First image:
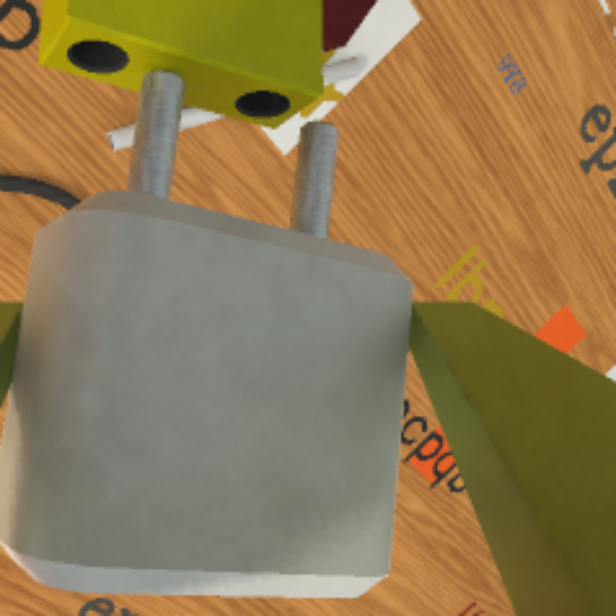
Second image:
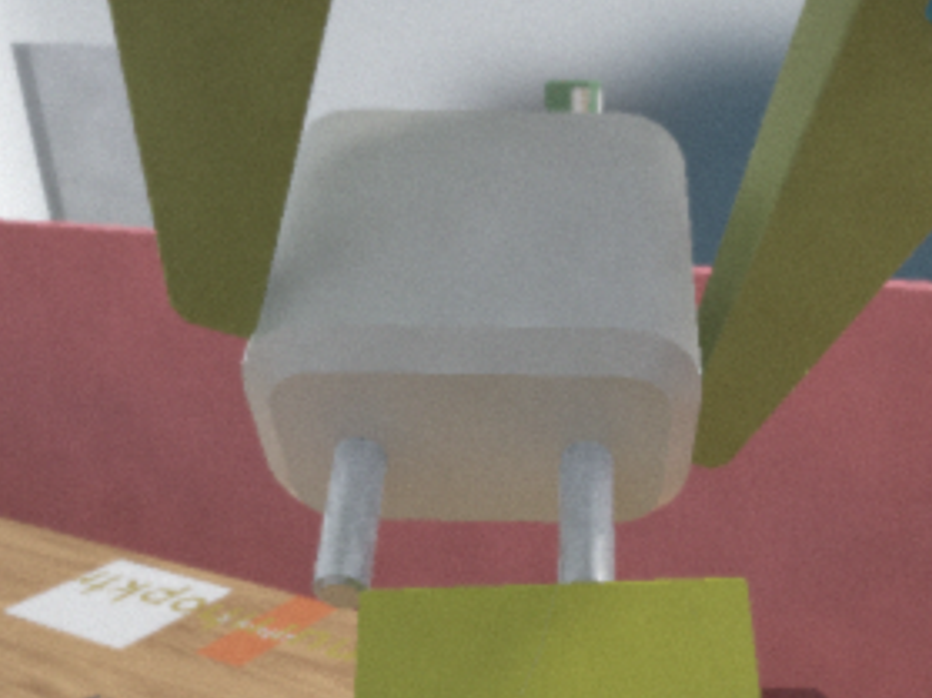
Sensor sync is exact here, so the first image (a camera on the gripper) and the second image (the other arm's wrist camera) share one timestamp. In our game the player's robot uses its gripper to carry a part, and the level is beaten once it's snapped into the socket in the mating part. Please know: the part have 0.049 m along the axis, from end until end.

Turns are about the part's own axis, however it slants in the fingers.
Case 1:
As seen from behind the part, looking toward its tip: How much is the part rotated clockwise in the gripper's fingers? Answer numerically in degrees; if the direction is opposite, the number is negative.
26.6
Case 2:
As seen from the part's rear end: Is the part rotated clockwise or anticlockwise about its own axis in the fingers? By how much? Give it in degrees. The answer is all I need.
26.6° clockwise
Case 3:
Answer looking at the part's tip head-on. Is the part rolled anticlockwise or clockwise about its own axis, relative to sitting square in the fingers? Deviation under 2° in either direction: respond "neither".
anticlockwise
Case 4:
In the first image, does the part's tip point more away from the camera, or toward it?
away
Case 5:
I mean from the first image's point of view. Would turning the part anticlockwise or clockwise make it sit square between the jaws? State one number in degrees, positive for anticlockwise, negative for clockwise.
26.6
